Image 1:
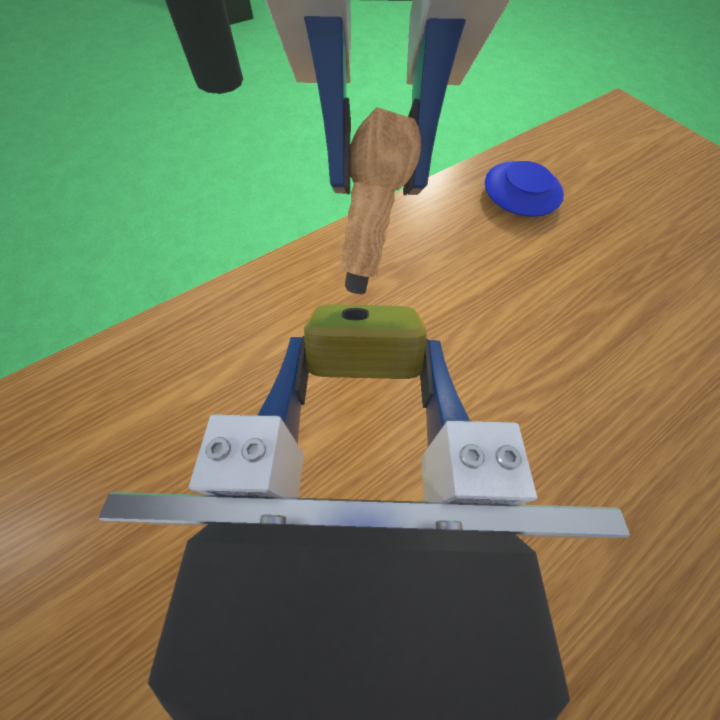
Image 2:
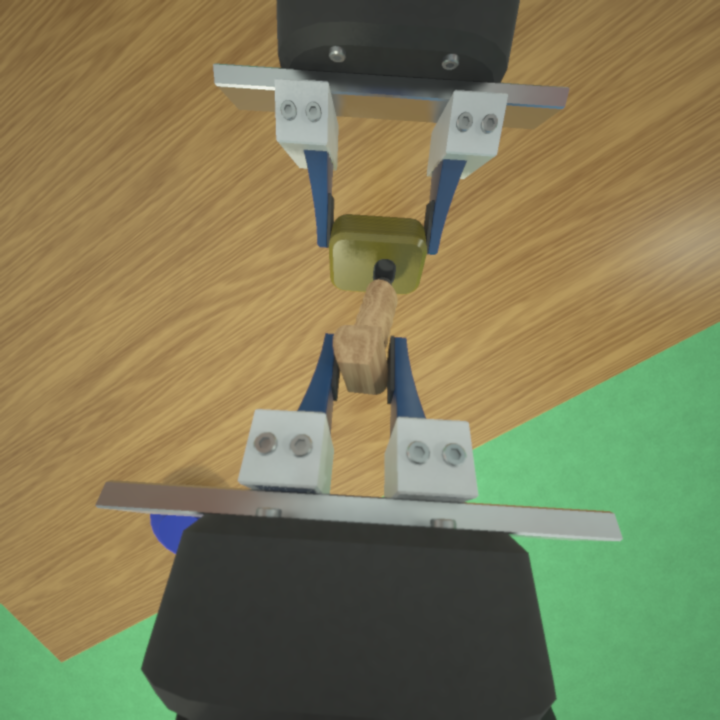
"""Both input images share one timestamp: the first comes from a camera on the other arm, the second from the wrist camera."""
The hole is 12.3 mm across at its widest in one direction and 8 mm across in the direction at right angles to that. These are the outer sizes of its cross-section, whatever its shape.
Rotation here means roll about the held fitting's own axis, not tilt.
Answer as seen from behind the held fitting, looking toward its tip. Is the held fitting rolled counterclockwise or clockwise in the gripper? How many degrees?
Counterclockwise, 11.2°
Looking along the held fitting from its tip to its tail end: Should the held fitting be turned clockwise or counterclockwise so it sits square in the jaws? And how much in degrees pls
Counterclockwise, 11.2°
